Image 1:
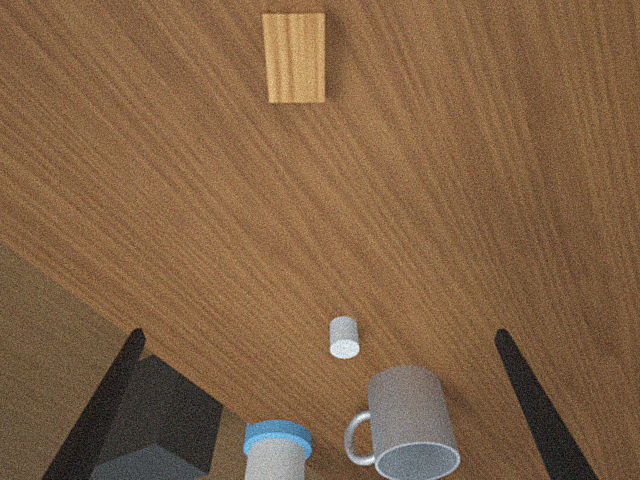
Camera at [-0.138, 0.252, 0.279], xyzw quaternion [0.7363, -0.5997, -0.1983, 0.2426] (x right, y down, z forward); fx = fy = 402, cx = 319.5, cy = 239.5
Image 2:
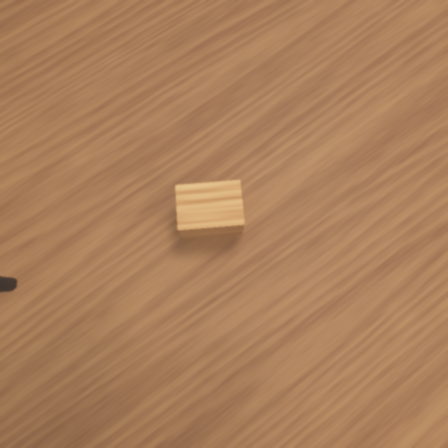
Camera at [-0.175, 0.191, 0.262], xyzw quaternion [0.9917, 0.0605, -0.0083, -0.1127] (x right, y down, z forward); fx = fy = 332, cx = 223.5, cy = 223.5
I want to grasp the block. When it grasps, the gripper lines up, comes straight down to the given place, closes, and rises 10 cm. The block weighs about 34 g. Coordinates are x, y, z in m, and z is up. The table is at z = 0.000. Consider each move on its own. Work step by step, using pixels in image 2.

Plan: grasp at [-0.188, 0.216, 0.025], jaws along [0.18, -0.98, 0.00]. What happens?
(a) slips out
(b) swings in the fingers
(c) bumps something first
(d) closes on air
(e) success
Open fingertips: [208, 200] and [214, 330]
Their height above the table: 0.025 m
Way in: a finger hits the block at [210, 195].
Answer: c

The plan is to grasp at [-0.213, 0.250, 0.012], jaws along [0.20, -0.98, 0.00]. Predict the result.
Open fingertips: [182, 161] and [189, 277]
Their height above the table: 0.012 m
Way in: clear.
The fingers overlap it by 0.024 m from their tips.
Width at the pads: 0.032 m
Once gripped, the pads press on it head-on.
Weight: about 34 g
Center of mass: [210, 211], 0.020 m horizontally from the middle of where it's gripped
The pads can hold that.
Answer: It's held firmly, and lifts cleanly.
